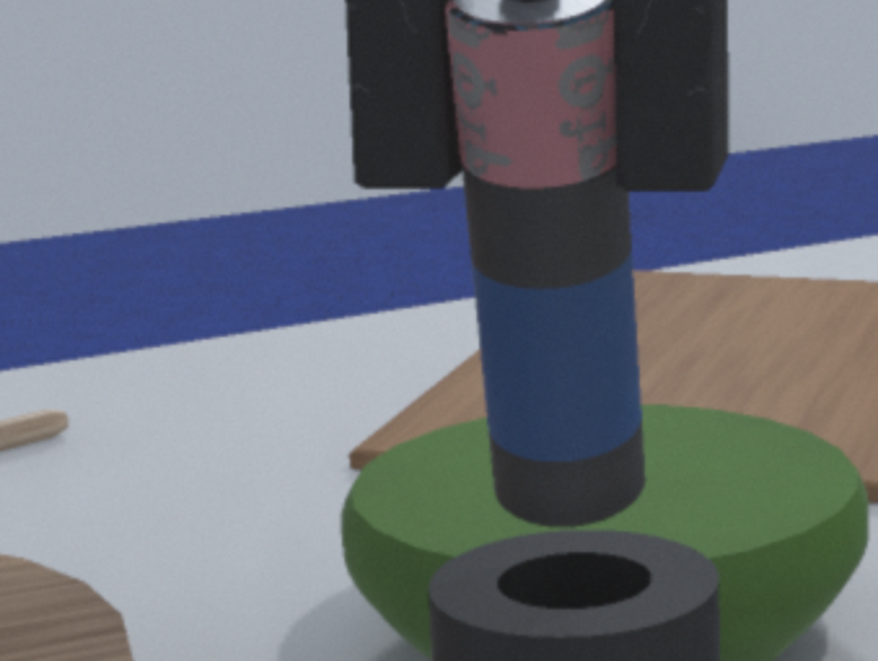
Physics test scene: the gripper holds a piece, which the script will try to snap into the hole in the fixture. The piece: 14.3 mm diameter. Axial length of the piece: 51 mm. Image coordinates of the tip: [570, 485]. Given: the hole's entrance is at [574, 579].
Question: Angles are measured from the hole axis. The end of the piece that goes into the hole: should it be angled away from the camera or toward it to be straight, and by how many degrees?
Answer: Toward the camera, 16°

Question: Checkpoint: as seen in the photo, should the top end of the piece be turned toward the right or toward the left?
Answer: right

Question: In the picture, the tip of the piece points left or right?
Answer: right

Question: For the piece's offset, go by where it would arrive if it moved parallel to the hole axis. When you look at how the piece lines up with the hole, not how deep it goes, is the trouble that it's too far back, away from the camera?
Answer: No

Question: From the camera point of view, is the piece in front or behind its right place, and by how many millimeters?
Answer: In front, 2 mm

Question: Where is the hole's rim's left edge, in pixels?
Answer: [497, 583]

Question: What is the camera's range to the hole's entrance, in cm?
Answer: 21.2 cm

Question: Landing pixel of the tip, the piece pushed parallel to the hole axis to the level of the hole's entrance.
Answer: [573, 586]
